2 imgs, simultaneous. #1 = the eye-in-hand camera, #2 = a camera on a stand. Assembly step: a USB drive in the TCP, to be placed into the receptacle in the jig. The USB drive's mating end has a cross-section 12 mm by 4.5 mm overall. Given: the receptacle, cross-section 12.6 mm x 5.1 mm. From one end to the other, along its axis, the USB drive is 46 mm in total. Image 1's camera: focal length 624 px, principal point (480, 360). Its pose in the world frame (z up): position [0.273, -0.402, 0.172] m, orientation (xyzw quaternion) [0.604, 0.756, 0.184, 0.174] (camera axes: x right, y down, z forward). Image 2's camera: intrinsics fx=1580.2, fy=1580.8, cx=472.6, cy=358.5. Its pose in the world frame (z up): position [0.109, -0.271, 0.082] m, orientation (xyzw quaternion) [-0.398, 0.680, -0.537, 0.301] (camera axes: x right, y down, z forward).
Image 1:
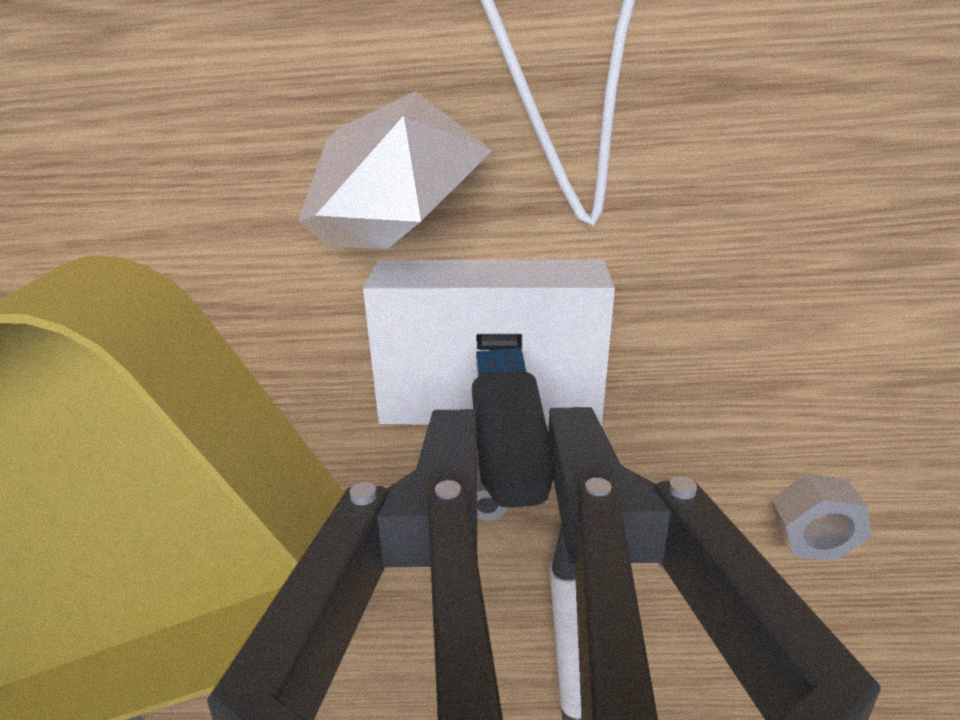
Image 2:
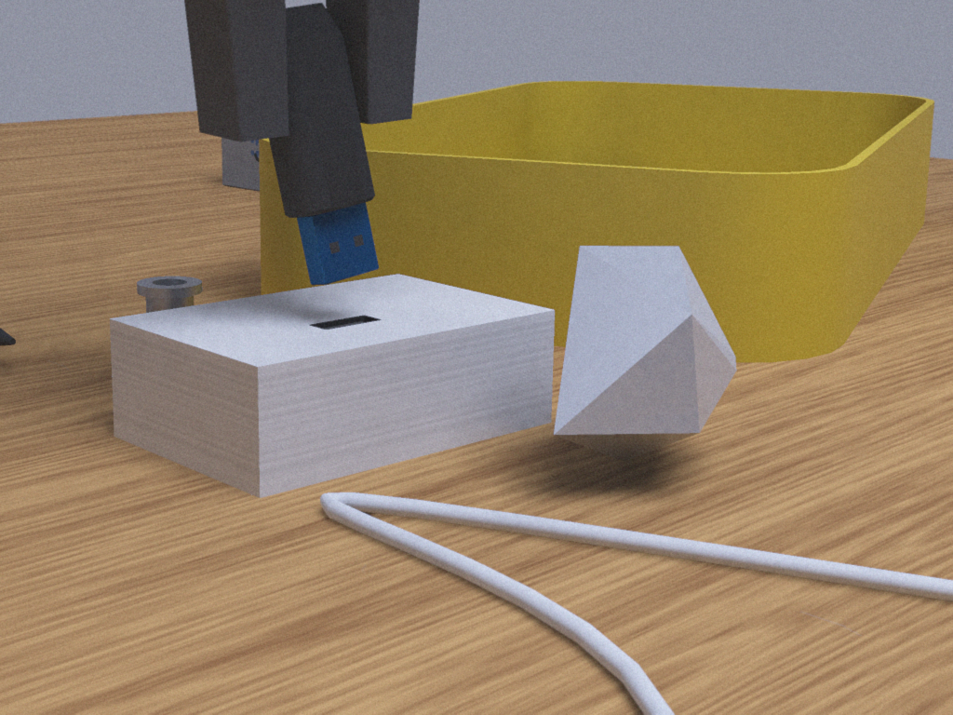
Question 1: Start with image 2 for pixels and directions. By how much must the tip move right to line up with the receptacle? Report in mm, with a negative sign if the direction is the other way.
0.0
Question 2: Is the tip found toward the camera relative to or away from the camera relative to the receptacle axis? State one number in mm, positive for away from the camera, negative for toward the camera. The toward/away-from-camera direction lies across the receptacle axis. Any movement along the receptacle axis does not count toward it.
0.0
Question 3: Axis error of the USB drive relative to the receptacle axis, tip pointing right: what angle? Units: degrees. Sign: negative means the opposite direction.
11.5
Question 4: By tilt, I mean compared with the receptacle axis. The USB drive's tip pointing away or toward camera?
toward
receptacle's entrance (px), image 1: (499, 341)
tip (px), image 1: (499, 355)
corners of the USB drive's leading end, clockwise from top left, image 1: (476, 350), (522, 347), (521, 361), (476, 363)
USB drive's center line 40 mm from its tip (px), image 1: (518, 473)
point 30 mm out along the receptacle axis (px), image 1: (497, 401)
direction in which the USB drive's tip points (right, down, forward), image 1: [-0.08, -0.63, 0.77]
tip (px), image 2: (345, 277)
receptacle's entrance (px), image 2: (345, 322)
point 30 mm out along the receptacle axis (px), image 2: (345, 148)
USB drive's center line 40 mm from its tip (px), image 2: (296, 43)
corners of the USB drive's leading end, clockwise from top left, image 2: (310, 285), (364, 269), (380, 268), (326, 285)
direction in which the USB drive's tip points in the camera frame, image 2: [0.19, 0.96, 0.19]
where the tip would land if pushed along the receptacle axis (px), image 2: (345, 322)
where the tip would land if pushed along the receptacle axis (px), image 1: (499, 341)
